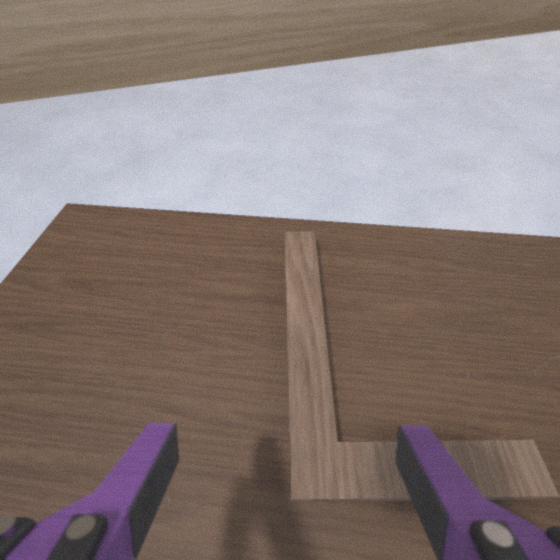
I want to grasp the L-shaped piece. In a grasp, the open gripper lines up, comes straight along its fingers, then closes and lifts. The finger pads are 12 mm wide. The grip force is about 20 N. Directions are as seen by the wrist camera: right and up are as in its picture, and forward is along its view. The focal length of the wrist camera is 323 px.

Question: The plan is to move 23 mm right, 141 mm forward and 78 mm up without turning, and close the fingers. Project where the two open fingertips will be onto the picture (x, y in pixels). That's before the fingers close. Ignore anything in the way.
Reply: [270, 236] and [358, 236]

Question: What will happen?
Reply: It's held firmly, and lifts cleanly.

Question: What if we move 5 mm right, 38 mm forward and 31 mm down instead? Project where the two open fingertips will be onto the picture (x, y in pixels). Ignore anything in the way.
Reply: [219, 470] and [374, 473]

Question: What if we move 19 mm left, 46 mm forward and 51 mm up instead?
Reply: [166, 270] and [312, 270]

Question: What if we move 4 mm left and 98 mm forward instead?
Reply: [222, 359] and [329, 360]

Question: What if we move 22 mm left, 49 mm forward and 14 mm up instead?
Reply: [162, 355] and [305, 356]
